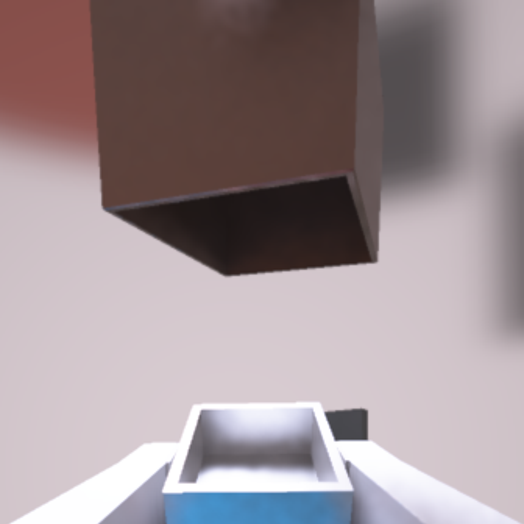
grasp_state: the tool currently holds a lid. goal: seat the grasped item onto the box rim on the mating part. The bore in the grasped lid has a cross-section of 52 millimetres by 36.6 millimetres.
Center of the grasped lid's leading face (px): (267, 242)
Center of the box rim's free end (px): (256, 438)
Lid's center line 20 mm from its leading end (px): (267, 129)
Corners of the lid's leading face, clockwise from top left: (102, 210), (354, 170), (378, 263), (224, 277)
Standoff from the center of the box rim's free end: 42.1 mm
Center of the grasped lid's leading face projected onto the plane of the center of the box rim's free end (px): (267, 438)
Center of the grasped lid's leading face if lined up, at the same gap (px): (254, 242)
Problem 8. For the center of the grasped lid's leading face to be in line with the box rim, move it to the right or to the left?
Left
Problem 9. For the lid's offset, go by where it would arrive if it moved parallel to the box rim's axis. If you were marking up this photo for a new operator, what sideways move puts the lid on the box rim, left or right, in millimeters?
Left, 2.5 mm
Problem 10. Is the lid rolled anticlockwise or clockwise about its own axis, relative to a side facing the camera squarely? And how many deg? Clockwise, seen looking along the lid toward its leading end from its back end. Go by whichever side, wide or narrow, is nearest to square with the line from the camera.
16° clockwise
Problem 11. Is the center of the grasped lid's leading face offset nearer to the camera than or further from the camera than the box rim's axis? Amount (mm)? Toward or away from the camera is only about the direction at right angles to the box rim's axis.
0.1 mm nearer
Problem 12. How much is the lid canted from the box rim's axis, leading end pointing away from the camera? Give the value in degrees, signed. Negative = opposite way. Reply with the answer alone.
-15
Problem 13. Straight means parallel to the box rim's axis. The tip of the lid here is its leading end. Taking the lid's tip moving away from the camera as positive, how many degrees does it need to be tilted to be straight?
15°
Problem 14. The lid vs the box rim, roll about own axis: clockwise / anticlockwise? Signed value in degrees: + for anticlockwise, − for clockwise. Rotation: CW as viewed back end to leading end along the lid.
-17
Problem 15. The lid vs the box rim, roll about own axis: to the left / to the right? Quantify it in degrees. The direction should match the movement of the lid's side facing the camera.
17° left
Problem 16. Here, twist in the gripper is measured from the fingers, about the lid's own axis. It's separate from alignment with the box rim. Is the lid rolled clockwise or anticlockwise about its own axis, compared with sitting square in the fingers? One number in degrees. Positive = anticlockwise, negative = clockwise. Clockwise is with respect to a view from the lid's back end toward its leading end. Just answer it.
-19
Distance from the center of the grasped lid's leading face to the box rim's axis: 2.5 mm
